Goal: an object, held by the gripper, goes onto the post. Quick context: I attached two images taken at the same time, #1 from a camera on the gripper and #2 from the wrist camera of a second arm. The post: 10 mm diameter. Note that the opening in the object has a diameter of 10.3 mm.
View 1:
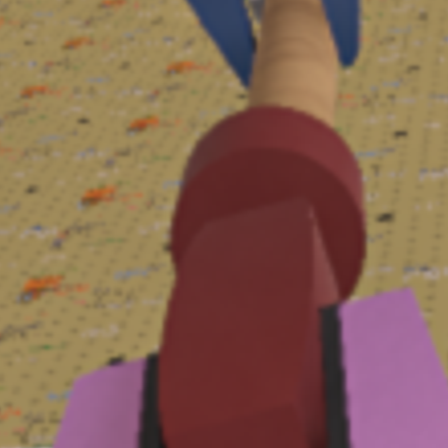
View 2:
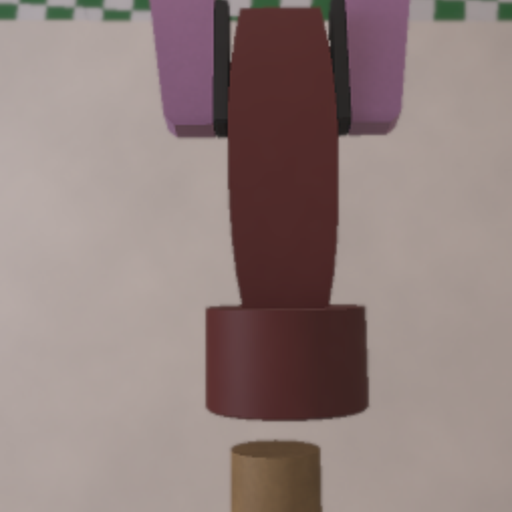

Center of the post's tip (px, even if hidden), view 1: (285, 166)
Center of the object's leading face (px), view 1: (272, 193)
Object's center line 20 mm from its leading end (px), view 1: (262, 289)
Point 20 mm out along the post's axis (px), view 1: (276, 255)
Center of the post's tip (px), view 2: (275, 448)
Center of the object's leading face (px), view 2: (287, 407)
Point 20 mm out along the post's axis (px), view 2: (272, 265)
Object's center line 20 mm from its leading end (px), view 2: (283, 228)
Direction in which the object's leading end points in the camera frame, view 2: [0.01, 0.98, -0.19]
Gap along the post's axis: 4.2 mm
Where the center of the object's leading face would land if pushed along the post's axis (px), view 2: (287, 447)
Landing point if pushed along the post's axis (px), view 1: (274, 176)
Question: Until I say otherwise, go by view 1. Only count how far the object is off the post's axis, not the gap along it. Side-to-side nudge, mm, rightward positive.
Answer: 1.0 mm
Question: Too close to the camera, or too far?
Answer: Too far.
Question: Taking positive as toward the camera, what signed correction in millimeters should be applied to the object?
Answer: +1.3 mm
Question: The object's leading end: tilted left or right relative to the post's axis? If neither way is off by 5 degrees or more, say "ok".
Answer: ok
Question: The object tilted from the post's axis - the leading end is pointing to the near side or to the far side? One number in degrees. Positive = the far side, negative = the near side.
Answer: 0
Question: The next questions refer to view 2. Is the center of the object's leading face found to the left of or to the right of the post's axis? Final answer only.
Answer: Right
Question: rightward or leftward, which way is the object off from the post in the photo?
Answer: rightward
